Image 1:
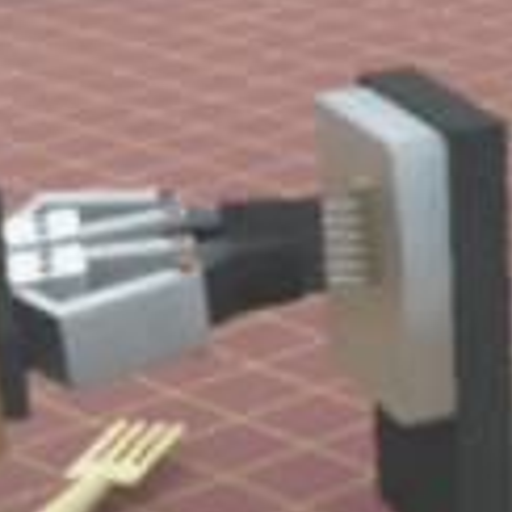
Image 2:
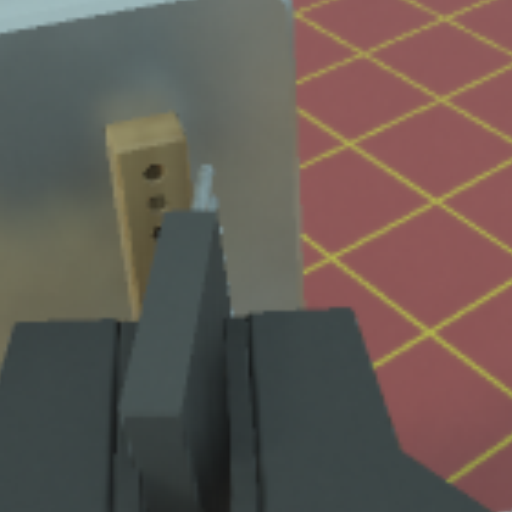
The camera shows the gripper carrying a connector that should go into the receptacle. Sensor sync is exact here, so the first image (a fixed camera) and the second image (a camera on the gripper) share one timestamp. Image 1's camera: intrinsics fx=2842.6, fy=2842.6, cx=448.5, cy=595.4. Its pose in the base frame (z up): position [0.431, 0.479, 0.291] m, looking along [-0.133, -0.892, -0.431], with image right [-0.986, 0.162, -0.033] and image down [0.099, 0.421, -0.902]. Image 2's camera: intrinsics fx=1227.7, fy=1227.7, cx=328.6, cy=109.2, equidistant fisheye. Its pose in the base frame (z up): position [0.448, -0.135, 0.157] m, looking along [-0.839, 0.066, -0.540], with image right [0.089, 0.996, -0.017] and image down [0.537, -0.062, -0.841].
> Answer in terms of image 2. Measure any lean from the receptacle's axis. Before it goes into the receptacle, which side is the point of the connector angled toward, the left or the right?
It's angled toward the right.
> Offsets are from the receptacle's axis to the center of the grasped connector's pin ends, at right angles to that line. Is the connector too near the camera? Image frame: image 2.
No
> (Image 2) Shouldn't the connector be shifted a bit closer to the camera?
Yes
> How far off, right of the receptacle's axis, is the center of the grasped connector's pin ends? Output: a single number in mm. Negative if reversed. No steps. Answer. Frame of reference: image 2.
4.9
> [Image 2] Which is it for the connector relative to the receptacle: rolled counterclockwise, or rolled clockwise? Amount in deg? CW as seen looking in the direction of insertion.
Counterclockwise, 3 degrees
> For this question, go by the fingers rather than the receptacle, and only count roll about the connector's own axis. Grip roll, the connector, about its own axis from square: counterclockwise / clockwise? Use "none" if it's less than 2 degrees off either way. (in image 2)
Counterclockwise
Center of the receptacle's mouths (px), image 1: (356, 234)
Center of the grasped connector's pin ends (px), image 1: (363, 242)
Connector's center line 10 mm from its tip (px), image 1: (319, 244)
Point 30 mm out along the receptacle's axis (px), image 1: (234, 254)
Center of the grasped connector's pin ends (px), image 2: (217, 244)
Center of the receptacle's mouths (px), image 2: (163, 248)
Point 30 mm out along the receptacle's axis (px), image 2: (253, 479)
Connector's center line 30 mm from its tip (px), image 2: (176, 487)
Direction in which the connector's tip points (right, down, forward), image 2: [0.04, -0.54, 0.84]
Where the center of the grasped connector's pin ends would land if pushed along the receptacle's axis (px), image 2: (215, 241)
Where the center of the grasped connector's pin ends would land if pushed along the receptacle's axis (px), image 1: (365, 242)
